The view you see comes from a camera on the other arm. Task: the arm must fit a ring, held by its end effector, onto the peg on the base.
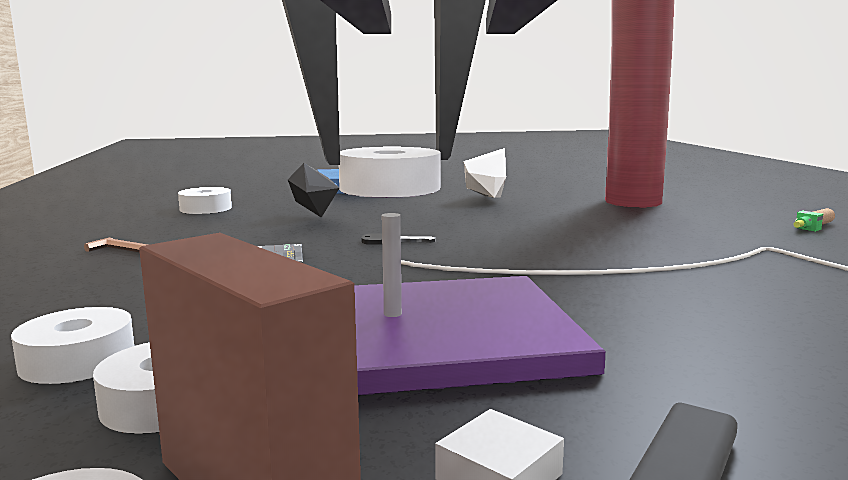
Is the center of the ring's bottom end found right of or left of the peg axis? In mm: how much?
0.2 mm left
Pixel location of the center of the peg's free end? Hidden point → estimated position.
[391, 214]
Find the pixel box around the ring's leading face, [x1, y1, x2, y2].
[339, 180, 440, 197]
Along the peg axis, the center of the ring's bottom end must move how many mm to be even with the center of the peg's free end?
11.6 mm
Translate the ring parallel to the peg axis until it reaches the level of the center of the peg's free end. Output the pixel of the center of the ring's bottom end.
[390, 214]
